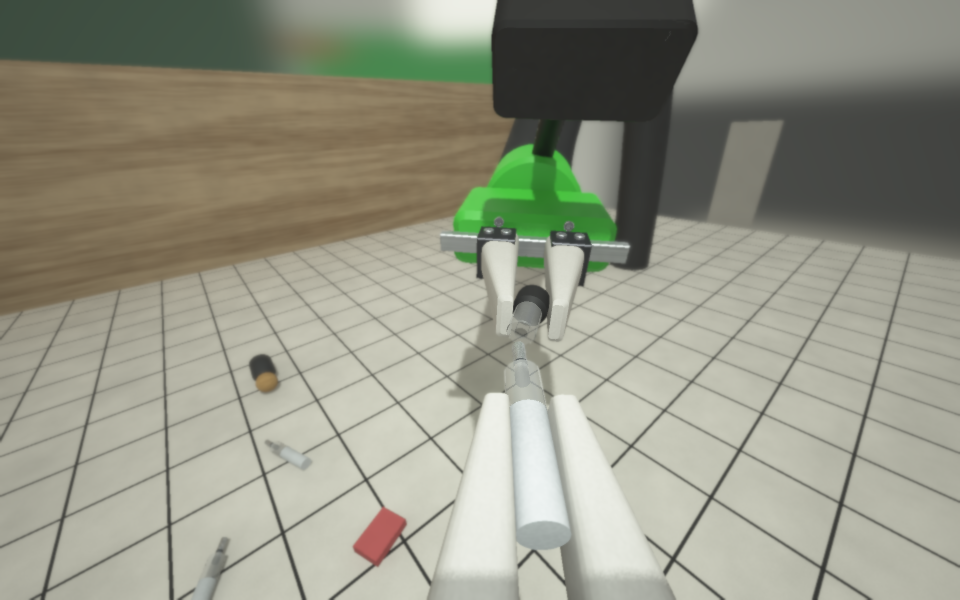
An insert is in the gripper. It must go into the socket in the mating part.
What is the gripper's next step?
Tilt the insert's back end 16 degrees left and 4 degrees away from the camera, pivoting on its tip. Shift the insert 0.6 mm left and 3.7 mm away from the camera. Then guide it straight in.
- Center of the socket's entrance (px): (520, 333)
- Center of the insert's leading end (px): (518, 346)
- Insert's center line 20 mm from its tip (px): (525, 399)
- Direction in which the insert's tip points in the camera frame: [0.01, -0.50, 0.87]
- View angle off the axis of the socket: 36 degrees
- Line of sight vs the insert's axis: 38 degrees
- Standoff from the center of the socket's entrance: 11.3 mm
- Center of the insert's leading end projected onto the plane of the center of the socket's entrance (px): (526, 324)
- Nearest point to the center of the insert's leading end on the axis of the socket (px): (512, 355)
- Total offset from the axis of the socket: 3.8 mm
